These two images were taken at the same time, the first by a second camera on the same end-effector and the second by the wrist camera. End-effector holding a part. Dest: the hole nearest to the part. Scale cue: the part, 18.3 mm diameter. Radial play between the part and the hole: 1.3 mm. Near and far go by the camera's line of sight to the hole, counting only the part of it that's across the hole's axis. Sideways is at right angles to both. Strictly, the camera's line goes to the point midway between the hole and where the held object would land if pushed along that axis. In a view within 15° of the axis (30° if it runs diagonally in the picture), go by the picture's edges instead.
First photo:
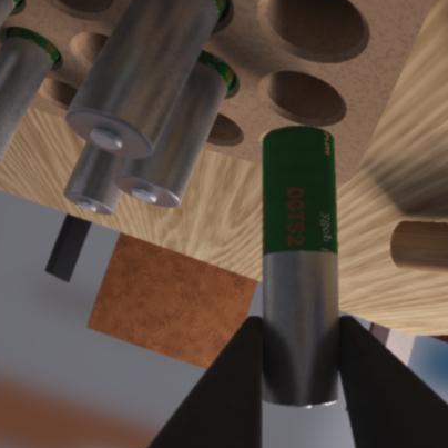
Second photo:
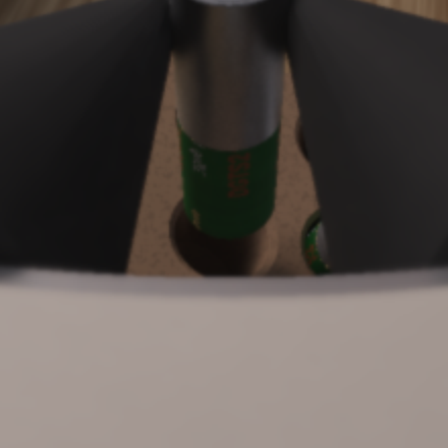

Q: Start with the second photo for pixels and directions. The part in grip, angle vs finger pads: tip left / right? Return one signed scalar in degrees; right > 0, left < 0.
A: 0.0
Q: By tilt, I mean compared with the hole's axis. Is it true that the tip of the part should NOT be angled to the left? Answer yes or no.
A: no
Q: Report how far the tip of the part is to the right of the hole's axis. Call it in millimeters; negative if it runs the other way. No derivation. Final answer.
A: -3
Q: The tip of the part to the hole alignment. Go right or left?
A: right
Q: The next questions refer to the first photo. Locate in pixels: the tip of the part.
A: [298, 139]
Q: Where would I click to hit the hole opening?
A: [301, 100]
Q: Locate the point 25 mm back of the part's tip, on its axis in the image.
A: [300, 234]
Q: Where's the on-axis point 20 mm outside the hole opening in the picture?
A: [279, 164]
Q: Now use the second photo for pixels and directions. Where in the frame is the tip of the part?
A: [229, 201]
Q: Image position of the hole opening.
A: [224, 235]
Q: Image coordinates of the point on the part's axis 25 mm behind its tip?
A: [229, 128]
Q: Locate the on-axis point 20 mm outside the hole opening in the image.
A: [256, 194]
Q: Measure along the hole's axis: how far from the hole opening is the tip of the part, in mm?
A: 10 mm
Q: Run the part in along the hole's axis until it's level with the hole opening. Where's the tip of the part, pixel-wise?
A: [214, 221]
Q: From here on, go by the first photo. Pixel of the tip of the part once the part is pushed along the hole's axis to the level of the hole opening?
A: [308, 108]
